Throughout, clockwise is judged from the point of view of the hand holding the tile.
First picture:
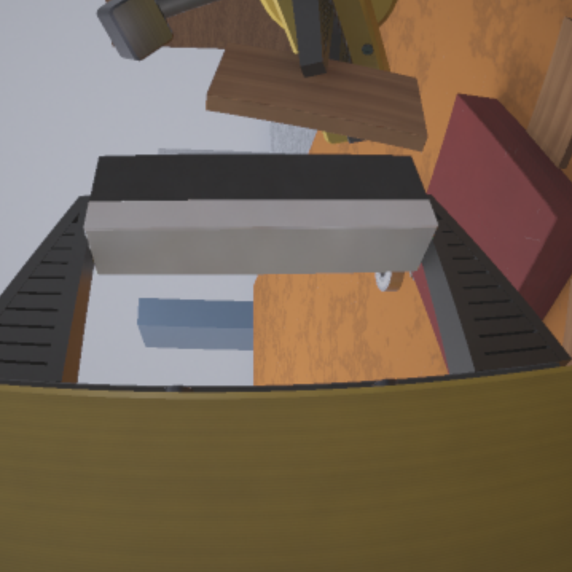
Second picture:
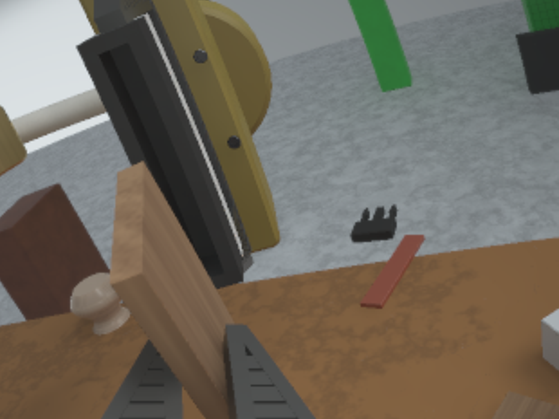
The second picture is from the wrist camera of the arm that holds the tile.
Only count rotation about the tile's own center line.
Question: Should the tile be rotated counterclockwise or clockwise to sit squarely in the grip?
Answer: Clockwise
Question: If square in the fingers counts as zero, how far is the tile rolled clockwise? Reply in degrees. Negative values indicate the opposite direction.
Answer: -27
